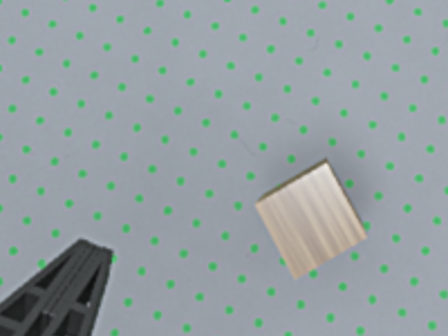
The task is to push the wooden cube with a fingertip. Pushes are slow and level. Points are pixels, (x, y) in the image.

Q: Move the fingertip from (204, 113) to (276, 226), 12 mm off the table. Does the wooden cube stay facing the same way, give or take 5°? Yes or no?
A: No
